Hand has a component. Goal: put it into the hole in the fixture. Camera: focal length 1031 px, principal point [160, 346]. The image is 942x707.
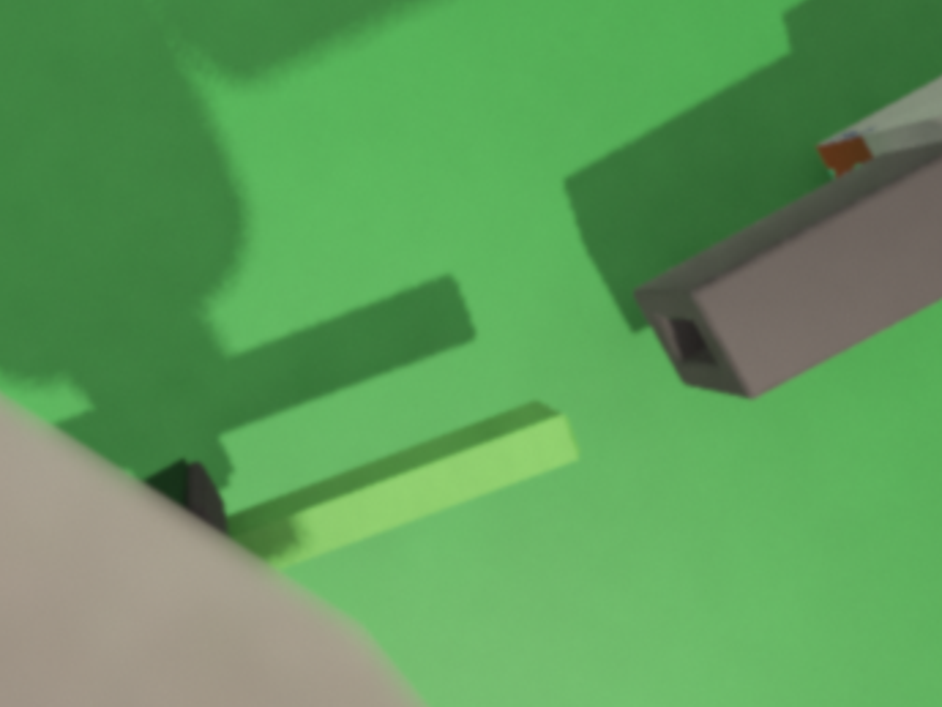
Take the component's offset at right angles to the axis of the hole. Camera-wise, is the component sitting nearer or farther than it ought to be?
nearer
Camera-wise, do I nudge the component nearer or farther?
farther
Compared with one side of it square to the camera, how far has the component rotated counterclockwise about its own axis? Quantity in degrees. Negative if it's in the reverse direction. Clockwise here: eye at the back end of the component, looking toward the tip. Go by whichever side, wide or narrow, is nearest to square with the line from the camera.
-18
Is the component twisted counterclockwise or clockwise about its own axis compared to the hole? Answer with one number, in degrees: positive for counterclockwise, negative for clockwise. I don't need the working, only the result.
-5
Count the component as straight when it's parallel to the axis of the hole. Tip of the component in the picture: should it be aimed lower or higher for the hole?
higher
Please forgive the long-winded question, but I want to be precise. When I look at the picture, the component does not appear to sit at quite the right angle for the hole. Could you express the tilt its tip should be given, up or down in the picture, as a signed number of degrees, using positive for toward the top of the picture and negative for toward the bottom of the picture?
+8°
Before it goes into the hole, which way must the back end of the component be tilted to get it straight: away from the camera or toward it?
The back end must be tilted 3° away from the camera.
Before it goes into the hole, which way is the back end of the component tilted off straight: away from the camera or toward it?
The back end is tilted 3° toward the camera.
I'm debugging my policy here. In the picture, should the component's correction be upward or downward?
Upward
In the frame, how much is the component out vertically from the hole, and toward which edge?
1.6 mm, toward the bottom edge
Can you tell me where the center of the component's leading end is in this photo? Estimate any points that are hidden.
[561, 426]
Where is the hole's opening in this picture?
[686, 342]
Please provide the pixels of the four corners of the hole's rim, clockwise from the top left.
[657, 318], [692, 321], [718, 368], [681, 362]
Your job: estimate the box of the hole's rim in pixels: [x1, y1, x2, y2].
[657, 318, 718, 368]
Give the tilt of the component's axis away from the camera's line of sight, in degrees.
76
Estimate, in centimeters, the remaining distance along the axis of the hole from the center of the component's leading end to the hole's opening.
1.83 cm
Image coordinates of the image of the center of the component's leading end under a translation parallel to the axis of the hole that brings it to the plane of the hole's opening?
[710, 346]
